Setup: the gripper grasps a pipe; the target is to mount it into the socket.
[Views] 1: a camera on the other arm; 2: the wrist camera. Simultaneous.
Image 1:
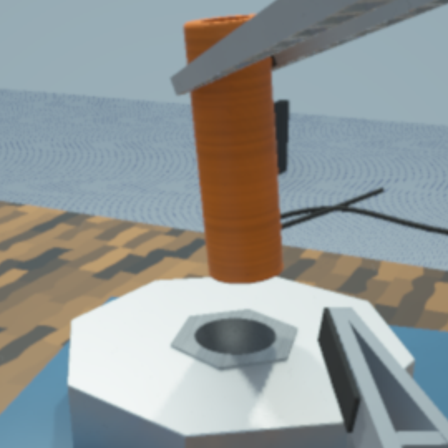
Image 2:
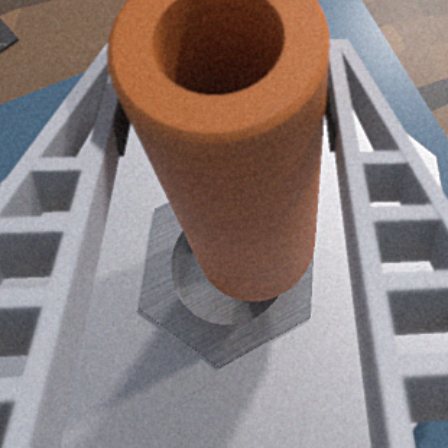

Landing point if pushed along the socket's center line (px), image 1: (245, 329)
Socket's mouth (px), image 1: (235, 335)
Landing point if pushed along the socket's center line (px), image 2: (255, 259)
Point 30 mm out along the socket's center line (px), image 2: (227, 235)
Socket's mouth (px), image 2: (230, 261)
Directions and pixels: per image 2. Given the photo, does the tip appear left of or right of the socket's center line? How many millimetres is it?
Right, 6 mm
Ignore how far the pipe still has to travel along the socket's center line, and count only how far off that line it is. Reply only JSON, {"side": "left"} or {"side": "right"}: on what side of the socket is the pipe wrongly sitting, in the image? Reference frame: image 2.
{"side": "right"}
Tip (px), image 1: (245, 269)
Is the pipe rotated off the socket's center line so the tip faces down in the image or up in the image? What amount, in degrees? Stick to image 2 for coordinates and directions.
Down, 4°
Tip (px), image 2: (256, 238)
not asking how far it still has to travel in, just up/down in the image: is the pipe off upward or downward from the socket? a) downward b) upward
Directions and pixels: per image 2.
b
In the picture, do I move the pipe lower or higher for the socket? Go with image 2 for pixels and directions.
Move it lower in the picture.
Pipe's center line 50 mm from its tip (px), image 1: (234, 135)
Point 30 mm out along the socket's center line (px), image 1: (236, 261)
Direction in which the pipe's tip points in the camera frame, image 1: [0.09, 0.91, 0.41]
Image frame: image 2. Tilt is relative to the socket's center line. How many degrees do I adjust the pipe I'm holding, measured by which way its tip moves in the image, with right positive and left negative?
-4°
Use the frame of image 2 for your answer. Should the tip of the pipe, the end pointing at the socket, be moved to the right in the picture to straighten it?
No
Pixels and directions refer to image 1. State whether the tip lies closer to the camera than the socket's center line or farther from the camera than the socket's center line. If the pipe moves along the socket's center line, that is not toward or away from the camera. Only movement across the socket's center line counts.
Farther
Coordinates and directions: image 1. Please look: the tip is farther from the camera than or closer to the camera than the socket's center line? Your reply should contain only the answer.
Farther
